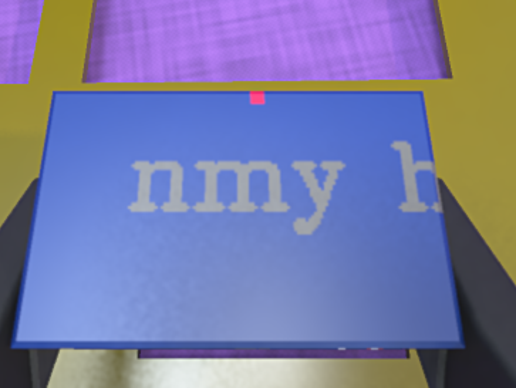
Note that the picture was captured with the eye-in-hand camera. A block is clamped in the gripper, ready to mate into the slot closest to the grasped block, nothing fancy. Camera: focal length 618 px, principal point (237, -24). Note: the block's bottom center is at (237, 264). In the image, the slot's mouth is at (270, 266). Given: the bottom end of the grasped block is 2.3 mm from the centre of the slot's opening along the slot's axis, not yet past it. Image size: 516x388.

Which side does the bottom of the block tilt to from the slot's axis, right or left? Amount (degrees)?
Left, 2°

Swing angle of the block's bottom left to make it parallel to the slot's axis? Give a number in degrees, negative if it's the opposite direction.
-2

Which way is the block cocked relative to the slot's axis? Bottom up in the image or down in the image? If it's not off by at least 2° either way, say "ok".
ok

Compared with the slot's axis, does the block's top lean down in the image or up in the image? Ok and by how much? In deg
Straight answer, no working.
0°

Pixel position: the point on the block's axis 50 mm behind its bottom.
(237, 218)

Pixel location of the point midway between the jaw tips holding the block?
(237, 229)

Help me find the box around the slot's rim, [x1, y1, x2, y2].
[136, 184, 410, 359]

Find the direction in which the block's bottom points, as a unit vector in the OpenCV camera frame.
[0.00, 0.52, 0.85]

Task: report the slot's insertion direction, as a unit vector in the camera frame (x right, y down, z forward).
[0.03, 0.52, 0.85]

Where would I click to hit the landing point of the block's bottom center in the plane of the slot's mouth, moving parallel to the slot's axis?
(238, 266)

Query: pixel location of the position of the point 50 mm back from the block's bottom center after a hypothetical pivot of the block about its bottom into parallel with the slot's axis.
(227, 215)
